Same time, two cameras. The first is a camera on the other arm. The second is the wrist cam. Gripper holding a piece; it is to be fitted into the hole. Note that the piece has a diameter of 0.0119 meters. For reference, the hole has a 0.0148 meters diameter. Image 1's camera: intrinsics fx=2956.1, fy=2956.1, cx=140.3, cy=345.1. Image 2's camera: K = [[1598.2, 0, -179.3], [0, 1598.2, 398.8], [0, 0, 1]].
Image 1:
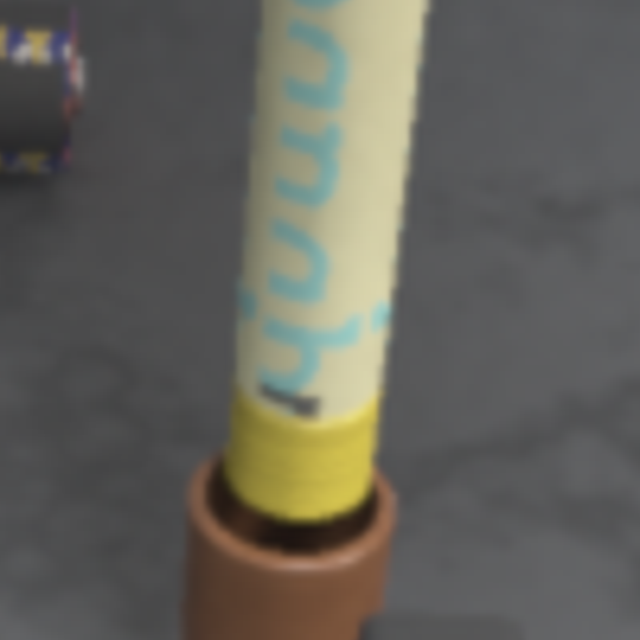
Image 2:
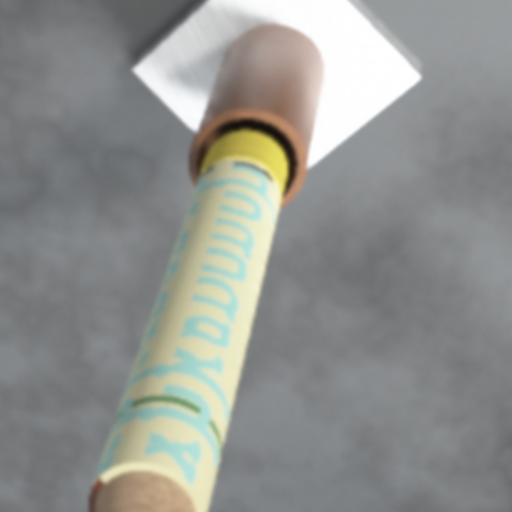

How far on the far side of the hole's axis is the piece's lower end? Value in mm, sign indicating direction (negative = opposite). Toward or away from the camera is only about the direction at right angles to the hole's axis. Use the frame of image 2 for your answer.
-0.4
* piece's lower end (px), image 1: [297, 480]
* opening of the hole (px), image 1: [291, 497]
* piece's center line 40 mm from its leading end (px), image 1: [336, 74]
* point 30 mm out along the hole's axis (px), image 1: [320, 204]
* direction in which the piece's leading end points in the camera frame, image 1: [-0.04, 0.79, 0.61]
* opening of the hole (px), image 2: [246, 164]
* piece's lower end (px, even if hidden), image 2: [245, 166]
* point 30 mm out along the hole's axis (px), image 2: [222, 250]
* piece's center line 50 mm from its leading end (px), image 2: [200, 323]
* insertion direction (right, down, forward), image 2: [0.32, -0.50, 0.80]
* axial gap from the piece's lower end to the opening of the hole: 1.7 mm
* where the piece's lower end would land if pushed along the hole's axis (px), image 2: [247, 162]
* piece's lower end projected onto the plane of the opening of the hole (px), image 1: [295, 495]
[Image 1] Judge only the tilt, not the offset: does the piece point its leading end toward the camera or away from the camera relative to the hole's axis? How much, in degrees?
0°
